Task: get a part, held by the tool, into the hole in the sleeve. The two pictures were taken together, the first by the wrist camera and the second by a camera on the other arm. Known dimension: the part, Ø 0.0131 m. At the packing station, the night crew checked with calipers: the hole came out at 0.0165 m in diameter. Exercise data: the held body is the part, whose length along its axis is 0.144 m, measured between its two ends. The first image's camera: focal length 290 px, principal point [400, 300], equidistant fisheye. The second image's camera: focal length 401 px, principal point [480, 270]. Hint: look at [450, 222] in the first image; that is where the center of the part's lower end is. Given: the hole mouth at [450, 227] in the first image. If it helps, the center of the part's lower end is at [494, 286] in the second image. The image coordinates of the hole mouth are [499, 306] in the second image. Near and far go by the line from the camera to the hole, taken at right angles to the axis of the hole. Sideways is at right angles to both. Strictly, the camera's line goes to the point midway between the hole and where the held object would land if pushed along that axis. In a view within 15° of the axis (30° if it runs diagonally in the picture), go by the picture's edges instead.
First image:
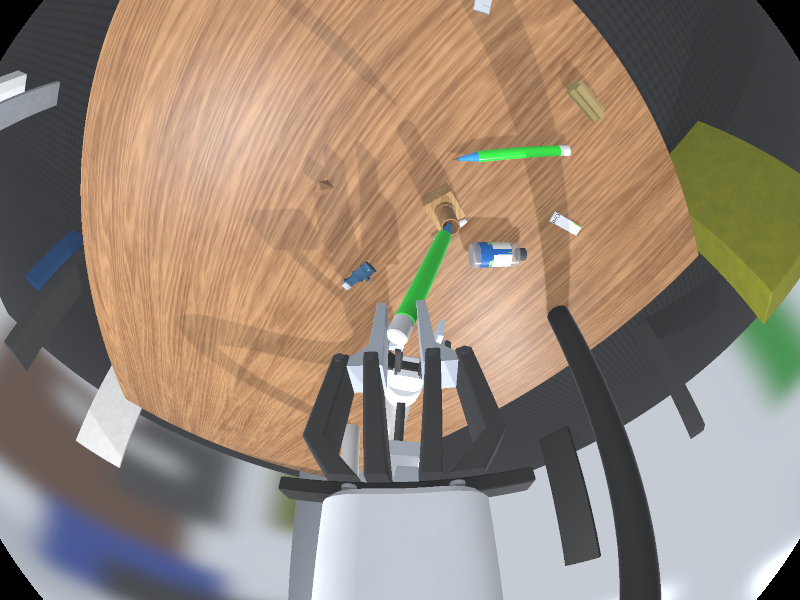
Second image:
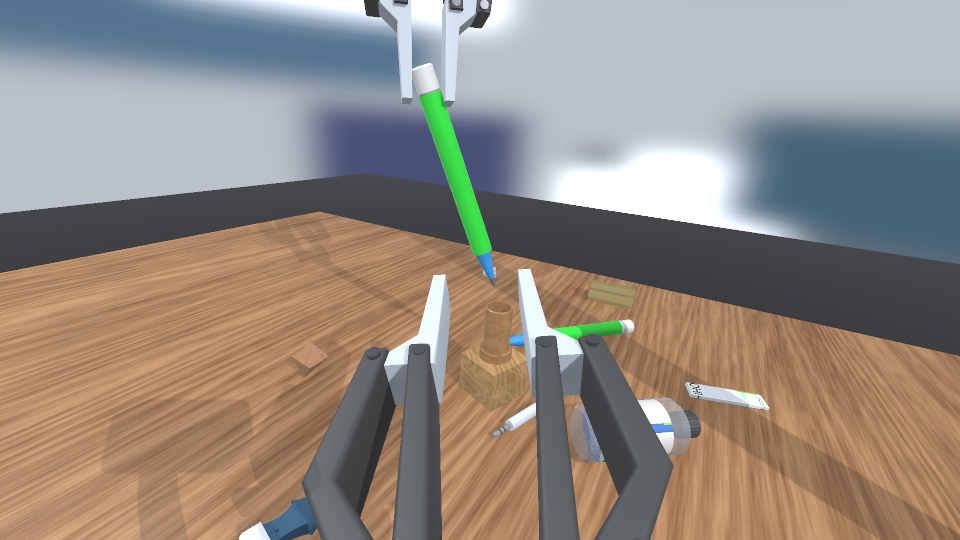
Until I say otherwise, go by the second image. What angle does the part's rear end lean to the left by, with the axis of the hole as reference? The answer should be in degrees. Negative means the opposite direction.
20
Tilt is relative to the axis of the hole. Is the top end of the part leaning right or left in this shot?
Left.
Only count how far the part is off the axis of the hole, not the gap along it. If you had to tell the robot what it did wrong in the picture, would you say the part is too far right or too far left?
I'd say it's too far left.
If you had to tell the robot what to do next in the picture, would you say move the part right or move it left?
I'd say move it right.
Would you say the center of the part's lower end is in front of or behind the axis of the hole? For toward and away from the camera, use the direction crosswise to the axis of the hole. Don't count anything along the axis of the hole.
behind
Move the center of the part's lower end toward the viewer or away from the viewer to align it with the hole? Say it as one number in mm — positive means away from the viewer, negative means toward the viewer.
-10
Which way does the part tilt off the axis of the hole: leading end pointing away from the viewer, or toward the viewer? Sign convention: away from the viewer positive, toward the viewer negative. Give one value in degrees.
7
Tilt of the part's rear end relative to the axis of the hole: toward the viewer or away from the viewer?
toward
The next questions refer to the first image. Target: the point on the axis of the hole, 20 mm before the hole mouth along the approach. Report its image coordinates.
[454, 237]
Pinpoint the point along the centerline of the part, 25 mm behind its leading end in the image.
[444, 234]
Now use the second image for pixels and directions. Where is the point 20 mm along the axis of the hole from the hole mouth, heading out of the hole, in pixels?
[501, 279]
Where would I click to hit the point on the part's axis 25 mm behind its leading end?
[483, 254]
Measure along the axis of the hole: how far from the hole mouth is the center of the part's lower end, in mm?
11 mm
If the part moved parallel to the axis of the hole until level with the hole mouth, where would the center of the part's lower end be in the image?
[493, 300]
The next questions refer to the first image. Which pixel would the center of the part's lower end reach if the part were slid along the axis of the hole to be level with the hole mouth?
[448, 217]
